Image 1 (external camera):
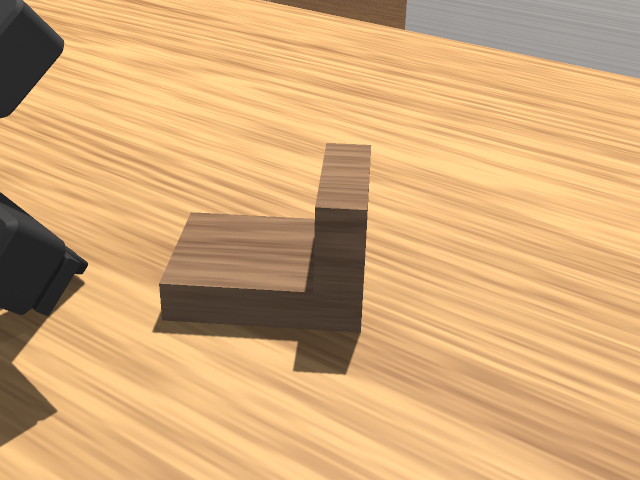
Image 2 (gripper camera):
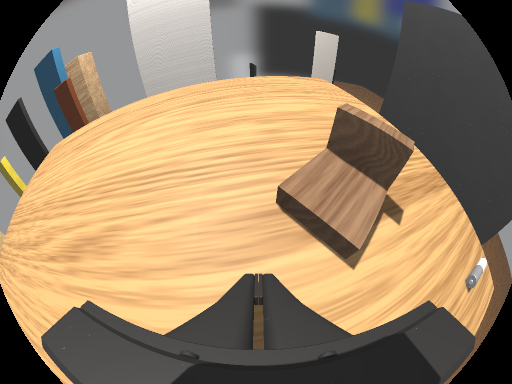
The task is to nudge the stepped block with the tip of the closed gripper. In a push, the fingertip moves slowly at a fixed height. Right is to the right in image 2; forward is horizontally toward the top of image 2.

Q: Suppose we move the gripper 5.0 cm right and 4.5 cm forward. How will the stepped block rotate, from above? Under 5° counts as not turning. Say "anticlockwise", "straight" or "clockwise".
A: straight

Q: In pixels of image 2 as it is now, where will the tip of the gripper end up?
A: [332, 203]

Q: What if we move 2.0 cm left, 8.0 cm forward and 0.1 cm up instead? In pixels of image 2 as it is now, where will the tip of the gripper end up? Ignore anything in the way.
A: [231, 166]

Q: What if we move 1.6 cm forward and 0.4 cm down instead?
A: [258, 250]

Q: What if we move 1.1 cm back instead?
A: [258, 298]

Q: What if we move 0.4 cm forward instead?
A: [258, 270]
